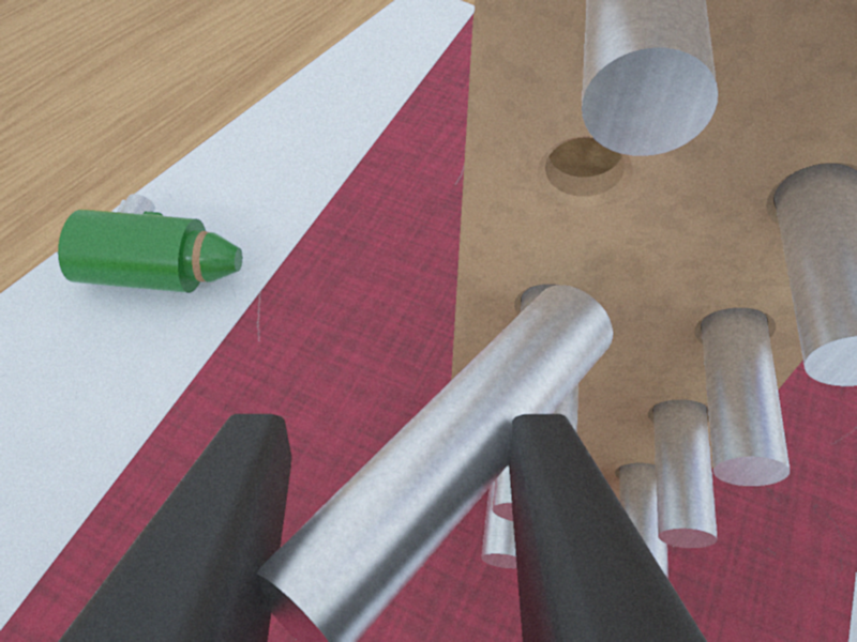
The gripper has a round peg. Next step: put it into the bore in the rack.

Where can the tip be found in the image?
(573, 321)
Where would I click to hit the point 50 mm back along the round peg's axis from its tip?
(301, 612)
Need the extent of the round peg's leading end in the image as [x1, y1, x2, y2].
[537, 285, 612, 356]
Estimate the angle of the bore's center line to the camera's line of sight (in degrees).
42.3°
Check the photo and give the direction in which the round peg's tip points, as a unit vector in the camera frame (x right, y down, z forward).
[0.62, -0.54, 0.56]
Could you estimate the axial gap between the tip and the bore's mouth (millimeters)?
26 mm
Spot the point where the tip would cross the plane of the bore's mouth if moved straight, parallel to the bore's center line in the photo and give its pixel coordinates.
(579, 186)
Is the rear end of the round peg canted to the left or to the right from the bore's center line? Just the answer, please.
Left
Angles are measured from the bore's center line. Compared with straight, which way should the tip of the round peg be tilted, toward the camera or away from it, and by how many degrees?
Toward the camera, 14.3°
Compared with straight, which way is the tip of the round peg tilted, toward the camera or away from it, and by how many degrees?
Away from the camera, 14.3°
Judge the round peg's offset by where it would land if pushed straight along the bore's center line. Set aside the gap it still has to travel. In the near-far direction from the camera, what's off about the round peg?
It's too far from the camera.
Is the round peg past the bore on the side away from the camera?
Yes
